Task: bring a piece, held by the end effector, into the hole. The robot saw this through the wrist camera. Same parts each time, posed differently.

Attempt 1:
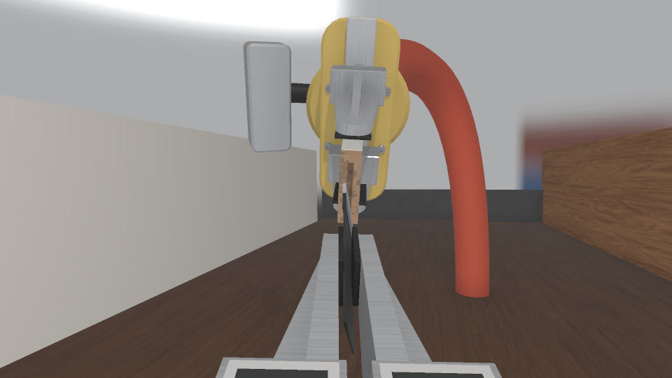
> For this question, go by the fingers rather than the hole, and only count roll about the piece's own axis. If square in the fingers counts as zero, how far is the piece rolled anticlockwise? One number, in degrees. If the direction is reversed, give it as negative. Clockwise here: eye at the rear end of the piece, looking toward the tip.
9

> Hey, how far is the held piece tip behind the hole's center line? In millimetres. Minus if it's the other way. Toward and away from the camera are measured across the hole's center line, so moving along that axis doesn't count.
0.2

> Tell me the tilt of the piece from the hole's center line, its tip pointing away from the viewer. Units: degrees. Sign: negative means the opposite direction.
-20

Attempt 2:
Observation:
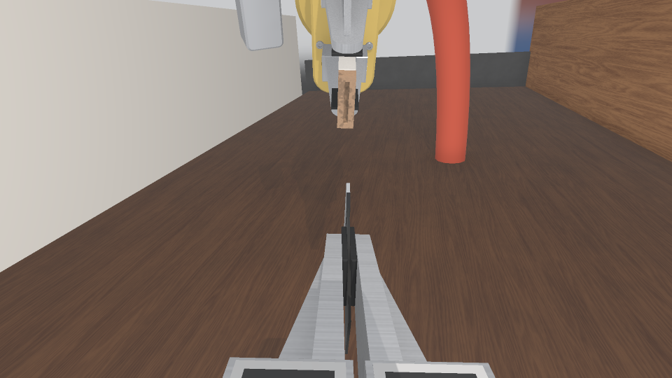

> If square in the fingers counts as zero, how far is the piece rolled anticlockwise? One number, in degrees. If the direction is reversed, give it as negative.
0

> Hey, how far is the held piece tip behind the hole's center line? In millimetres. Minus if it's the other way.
0.0

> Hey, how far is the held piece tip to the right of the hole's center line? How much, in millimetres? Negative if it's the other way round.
0.0

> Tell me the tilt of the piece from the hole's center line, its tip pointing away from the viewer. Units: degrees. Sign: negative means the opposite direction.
0

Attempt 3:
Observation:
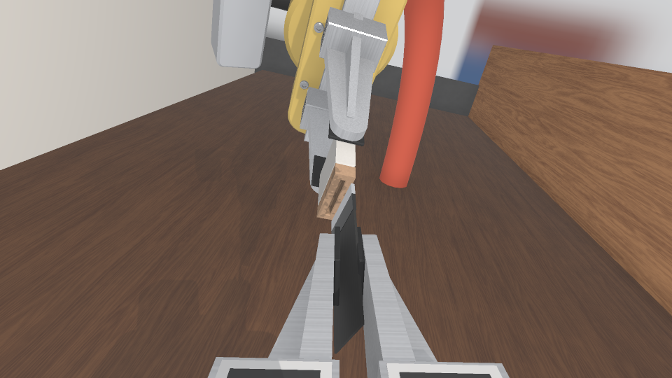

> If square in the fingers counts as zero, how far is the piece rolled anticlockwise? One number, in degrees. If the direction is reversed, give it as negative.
-17

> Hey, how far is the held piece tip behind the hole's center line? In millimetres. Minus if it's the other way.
-12.0

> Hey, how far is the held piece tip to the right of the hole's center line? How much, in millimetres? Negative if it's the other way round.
2.6

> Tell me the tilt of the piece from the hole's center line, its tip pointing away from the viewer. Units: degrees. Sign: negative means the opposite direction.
1
